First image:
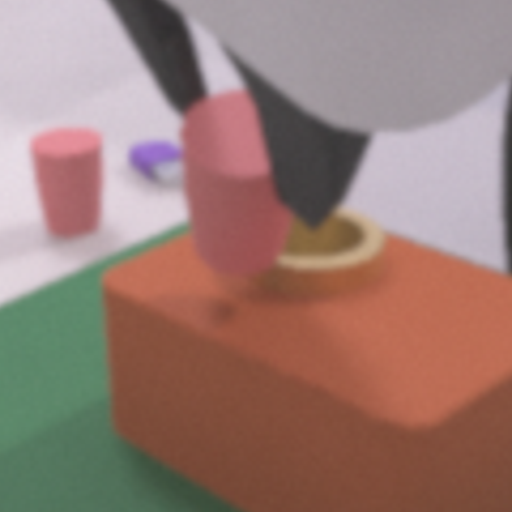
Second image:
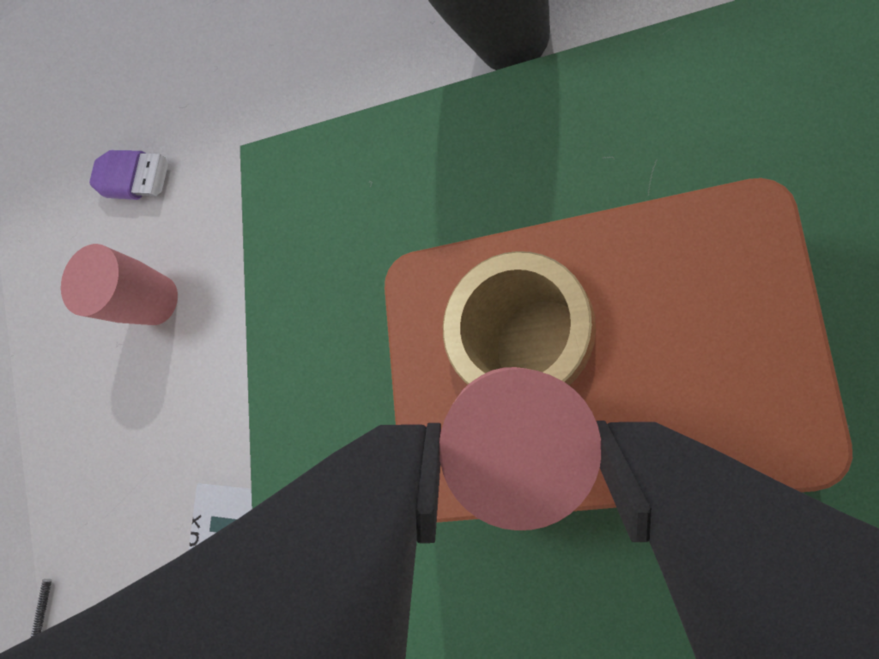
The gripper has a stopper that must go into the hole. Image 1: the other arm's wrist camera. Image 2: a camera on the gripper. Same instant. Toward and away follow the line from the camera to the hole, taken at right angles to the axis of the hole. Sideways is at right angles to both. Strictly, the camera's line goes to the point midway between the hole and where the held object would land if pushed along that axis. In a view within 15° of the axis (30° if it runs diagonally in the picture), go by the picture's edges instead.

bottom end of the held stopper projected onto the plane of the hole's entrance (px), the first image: [238, 261]
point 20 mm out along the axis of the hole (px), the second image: [483, 300]
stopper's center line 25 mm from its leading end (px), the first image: [243, 144]
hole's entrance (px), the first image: [311, 234]
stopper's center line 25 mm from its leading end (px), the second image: [518, 446]
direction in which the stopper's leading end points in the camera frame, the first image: [0.07, 0.61, 0.79]

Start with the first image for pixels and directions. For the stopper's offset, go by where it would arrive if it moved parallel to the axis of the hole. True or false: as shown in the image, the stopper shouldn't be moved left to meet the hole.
True

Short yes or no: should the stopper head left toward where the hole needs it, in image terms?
No

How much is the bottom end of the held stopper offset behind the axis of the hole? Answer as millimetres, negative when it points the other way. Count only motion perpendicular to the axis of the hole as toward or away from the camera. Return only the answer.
-11.8

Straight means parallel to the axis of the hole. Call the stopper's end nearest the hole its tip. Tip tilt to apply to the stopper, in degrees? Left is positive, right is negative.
-3°

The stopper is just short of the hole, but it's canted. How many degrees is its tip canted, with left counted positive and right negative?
+3°
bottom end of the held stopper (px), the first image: [238, 242]
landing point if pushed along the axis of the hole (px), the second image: [513, 422]

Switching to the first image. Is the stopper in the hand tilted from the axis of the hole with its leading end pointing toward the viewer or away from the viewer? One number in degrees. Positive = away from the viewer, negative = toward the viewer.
21

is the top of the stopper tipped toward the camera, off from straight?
yes
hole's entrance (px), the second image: [513, 324]
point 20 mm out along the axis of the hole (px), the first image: [313, 138]
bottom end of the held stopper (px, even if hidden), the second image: [507, 421]

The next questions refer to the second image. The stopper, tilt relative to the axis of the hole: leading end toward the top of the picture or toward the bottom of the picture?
up

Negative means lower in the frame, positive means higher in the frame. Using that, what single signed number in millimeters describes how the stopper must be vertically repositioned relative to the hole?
+16.2 mm
